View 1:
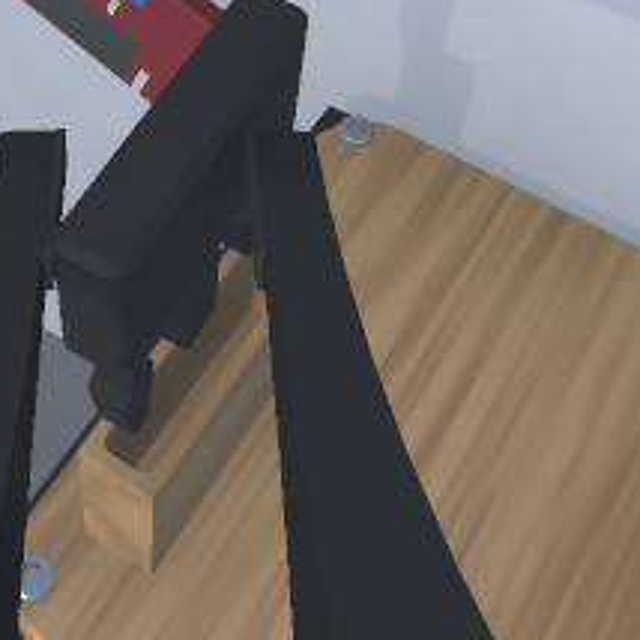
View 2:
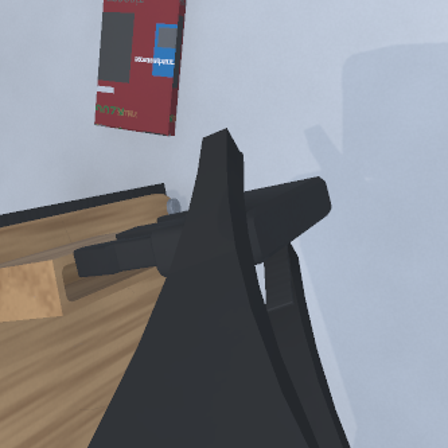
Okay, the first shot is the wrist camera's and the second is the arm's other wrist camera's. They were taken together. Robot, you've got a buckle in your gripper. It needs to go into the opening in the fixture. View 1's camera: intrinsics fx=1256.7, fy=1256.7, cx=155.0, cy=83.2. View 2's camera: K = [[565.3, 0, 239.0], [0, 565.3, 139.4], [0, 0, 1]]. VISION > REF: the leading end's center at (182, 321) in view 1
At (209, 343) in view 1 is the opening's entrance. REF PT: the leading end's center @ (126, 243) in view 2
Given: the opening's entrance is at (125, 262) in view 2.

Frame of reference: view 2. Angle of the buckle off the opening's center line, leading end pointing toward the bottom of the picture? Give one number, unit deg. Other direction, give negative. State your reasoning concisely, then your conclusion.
Leading end at (126, 243)
30 mm back along its center line: (252, 220)
If it were straight, that would be at (253, 222)
The difference has a component of 1.4 px toward the top of the picture
At about 5.45 px/mm, that's 1.4 / 5.45 = 0.3 mm
Its tail end leans asin(0.3 / 30) = 1° that way, so its leading end points toward the bottom of the picture
Final answer: 1
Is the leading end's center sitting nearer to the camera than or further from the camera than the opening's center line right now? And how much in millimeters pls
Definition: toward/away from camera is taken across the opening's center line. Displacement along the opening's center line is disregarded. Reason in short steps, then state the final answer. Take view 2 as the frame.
View 2: leading end at (126, 243), opening at (125, 262)
View 1: leading end at (182, 321), opening at (209, 343)
Let g be the gap along the axis, d the offset away from view 2's camera, and s the offset downward in view 2
s ≈ -3.9 mm
In view 2 it looks 0.7 mm out along the axis: 0.77 g + 0.64 d + 0.01 s = 0.7
In view 1 it looks -3.3 mm across the axis (right is positive): 0.57 d + 0.82 s = -3.3
Solving: g = 1.1 mm, d = -0.2 mm
Final answer: 0.2 mm nearer
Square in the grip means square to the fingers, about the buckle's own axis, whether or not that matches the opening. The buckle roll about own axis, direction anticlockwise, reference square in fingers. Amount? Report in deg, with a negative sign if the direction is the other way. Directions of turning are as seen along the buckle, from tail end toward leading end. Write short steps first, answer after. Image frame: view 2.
Across its leading end, its midline runs from (123, 230) to (129, 255)
Square in the fingers, that would run from (120, 234) to (133, 251)
So it's rolled about 31° clockwise
Final answer: -31
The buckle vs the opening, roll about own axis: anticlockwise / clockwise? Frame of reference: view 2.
anticlockwise
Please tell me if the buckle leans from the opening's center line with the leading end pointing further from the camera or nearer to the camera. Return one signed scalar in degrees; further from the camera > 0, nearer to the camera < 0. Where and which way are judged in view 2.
0
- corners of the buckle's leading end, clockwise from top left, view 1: (225, 220), (261, 237), (134, 436), (95, 413)
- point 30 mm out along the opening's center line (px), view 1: (222, 197)
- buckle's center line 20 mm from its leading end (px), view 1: (185, 227)
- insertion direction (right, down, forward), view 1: [-0.01, 0.65, 0.76]
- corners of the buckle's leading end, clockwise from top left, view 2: (72, 250), (164, 215), (169, 236), (79, 278)
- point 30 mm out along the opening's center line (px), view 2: (251, 243)
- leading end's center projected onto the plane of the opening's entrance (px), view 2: (122, 243)
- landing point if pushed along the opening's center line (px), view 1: (182, 326)
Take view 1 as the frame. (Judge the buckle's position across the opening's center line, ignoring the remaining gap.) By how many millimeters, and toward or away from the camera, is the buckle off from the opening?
2.0 mm away from the camera.
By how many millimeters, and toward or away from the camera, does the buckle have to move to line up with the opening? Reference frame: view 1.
2.0 mm toward the camera.
